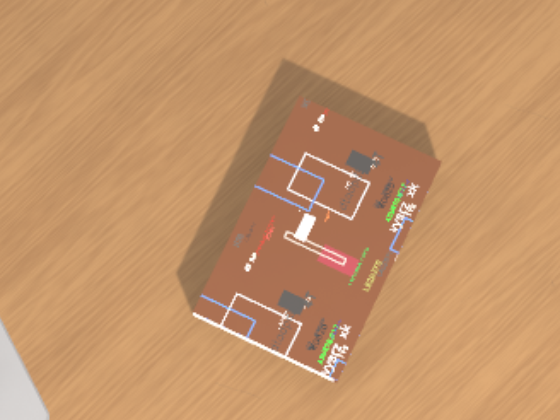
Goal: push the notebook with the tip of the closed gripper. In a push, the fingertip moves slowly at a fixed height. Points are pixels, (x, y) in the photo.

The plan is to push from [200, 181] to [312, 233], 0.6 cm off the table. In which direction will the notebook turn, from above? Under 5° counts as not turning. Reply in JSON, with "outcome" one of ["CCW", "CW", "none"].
{"outcome": "none"}
